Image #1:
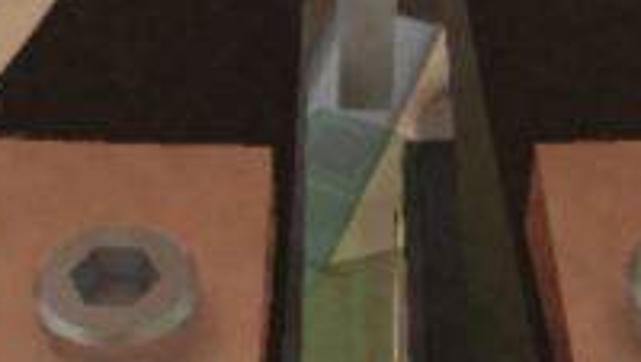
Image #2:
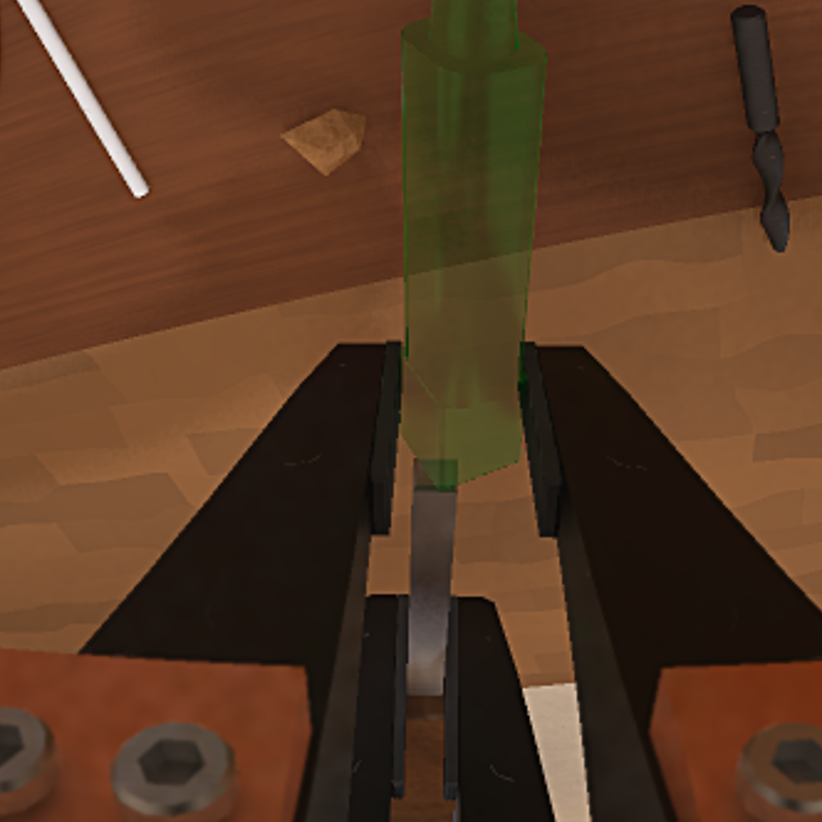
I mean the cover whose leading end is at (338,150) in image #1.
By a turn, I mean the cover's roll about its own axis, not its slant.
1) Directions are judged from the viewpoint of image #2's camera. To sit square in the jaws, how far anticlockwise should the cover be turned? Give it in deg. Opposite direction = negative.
-28
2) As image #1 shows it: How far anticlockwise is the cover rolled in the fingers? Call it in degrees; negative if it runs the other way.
-28
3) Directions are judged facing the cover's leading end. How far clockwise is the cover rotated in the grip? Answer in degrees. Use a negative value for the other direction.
28
